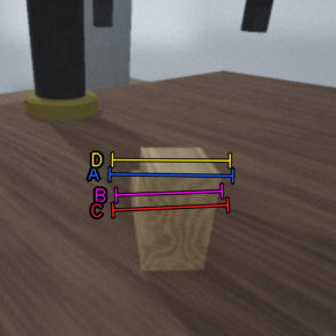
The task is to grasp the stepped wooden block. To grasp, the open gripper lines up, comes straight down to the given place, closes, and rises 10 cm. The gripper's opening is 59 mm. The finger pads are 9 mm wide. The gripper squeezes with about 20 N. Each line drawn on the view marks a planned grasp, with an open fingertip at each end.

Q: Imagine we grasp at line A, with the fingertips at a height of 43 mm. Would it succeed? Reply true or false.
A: true
